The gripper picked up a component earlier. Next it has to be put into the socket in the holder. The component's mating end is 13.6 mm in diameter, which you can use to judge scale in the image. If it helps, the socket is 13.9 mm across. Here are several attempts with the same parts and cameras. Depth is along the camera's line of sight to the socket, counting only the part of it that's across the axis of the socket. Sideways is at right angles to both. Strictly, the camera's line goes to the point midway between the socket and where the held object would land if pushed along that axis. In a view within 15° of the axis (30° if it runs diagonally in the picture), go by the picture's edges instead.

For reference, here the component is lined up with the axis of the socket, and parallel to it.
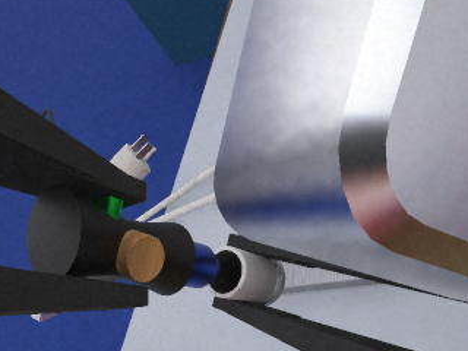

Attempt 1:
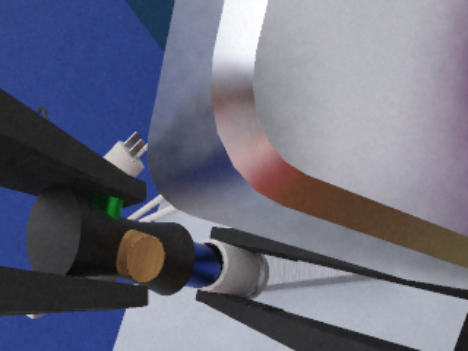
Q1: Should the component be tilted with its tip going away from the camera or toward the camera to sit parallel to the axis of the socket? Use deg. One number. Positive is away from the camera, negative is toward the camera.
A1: 0
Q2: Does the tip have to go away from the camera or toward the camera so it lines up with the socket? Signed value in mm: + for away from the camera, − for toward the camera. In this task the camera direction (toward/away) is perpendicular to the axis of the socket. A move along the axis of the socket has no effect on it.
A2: 5.2
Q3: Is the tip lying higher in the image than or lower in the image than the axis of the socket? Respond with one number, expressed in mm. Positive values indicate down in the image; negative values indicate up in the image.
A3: 1.0
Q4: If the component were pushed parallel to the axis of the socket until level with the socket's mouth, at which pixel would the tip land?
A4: (217,270)
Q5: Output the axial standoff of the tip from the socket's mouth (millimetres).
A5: 3.1 mm

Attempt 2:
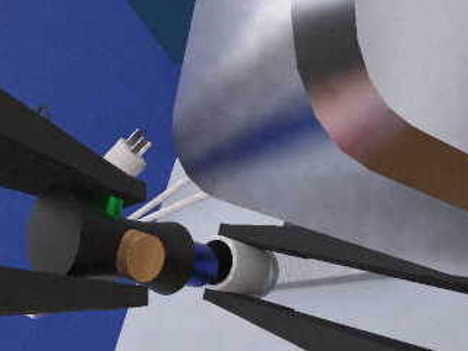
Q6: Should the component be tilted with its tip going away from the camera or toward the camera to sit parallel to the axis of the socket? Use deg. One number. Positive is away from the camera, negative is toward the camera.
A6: 0
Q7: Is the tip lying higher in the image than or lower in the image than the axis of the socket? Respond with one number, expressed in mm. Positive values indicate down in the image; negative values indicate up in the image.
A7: 2.1
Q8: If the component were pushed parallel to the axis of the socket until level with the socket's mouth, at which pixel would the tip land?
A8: (213,268)
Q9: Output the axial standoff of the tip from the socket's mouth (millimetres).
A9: 0.9 mm

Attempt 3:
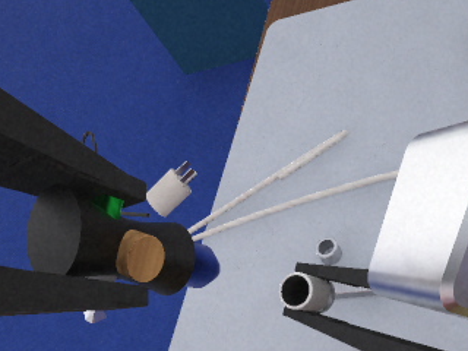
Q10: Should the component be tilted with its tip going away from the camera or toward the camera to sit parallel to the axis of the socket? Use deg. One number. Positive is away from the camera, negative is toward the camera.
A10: 0
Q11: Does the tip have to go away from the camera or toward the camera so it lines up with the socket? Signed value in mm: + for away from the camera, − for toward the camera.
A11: 3.5
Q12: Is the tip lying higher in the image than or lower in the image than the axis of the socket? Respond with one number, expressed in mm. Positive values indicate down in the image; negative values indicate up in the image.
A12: -1.2
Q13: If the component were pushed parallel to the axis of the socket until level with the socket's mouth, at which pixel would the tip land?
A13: (302,289)
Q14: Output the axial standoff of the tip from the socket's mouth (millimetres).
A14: 69.0 mm

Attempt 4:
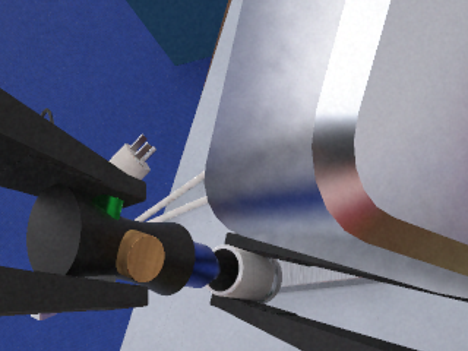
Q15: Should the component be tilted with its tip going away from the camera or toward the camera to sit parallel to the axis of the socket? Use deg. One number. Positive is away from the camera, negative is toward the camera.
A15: 0
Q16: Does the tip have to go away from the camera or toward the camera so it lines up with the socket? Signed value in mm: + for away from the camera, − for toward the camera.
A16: 1.9
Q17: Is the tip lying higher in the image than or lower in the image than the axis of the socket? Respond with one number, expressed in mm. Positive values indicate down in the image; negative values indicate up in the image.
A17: 0.4
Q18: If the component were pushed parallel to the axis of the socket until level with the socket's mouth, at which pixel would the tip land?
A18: (225,272)
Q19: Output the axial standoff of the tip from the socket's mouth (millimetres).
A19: 7.7 mm

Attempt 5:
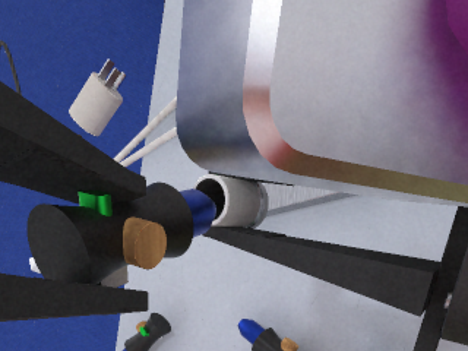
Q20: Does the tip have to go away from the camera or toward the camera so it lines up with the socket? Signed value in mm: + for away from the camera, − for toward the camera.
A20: 10.7
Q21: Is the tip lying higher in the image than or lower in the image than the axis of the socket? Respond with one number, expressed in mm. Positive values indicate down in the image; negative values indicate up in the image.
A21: 2.7
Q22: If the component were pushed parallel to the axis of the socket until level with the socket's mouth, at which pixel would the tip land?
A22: (232,210)
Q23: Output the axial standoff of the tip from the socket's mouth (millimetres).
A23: 14.1 mm

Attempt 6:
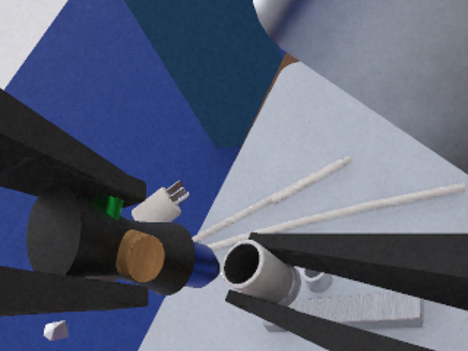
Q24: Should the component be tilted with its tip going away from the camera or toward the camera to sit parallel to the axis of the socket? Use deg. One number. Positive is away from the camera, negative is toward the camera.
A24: -7
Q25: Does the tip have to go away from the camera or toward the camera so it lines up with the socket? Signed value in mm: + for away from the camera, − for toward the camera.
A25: -0.5
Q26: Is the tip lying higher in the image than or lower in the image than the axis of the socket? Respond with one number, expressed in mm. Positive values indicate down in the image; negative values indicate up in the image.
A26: 6.7
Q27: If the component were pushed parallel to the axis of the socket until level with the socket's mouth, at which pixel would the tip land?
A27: (230,279)
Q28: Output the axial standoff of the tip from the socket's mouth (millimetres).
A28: 10.7 mm

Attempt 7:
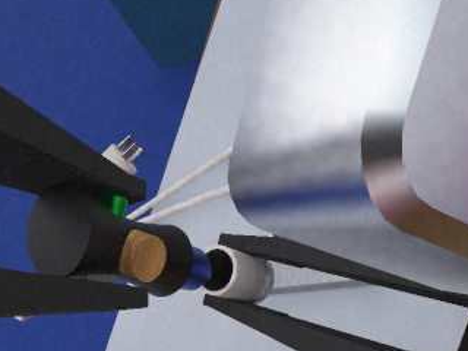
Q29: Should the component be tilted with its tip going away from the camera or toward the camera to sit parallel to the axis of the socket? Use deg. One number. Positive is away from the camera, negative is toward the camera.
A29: -3
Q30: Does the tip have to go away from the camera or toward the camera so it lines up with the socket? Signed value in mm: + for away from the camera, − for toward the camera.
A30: 0.9
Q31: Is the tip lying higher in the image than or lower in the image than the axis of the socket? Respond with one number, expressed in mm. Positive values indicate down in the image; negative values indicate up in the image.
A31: 1.7
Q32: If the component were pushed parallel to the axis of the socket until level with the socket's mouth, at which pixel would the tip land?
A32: (216,275)
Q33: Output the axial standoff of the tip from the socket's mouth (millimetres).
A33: 7.7 mm
